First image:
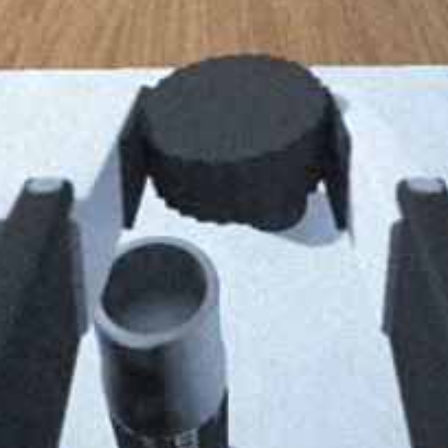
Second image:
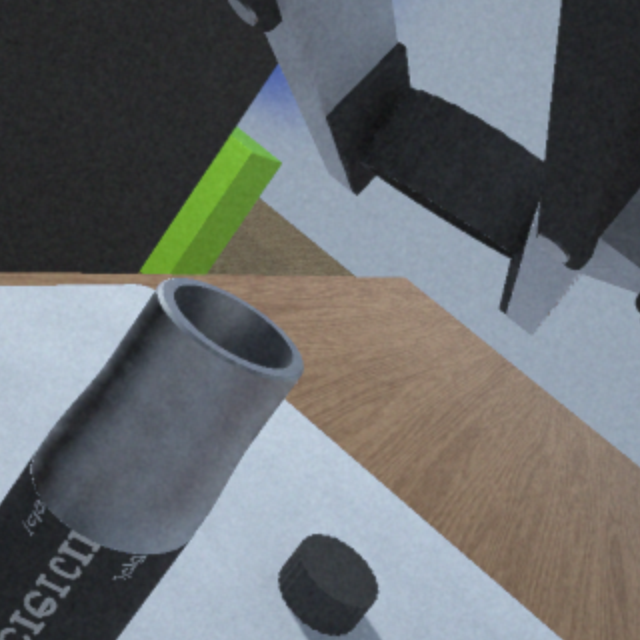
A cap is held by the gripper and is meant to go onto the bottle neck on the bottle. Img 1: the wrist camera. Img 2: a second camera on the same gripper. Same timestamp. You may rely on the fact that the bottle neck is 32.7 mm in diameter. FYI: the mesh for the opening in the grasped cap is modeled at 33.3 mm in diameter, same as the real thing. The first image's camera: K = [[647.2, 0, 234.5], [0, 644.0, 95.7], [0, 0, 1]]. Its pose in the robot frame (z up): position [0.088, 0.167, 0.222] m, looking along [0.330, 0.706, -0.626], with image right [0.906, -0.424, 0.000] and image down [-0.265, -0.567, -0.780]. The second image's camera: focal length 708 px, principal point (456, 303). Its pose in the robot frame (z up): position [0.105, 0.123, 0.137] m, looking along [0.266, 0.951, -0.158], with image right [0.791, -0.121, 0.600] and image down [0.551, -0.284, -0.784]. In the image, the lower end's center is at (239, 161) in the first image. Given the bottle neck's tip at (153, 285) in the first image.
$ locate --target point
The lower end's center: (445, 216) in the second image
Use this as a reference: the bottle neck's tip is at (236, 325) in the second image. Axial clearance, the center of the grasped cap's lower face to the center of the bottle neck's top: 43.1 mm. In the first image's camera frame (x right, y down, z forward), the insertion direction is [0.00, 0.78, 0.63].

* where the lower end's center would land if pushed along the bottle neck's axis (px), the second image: (314, 393)
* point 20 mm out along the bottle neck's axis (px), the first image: (146, 234)
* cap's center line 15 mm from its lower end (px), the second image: (488, 146)

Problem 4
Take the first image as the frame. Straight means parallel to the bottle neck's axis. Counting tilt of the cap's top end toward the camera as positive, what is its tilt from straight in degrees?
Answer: -6°

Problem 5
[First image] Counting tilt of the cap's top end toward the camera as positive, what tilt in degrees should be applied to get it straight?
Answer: 6°
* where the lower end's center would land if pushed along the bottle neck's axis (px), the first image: (238, 284)
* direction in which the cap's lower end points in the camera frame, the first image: [0.12, 0.83, 0.55]
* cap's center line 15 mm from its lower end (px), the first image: (230, 102)
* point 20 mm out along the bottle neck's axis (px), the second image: (292, 246)
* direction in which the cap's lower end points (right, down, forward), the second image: [-0.52, 0.85, 0.05]

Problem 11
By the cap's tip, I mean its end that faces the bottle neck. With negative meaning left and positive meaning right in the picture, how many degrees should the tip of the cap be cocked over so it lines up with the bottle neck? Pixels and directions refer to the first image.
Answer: -6°

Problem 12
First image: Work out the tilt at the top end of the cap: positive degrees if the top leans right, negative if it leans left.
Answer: -6°

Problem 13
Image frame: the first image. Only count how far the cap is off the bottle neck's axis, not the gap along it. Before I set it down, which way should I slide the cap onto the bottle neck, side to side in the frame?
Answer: Left
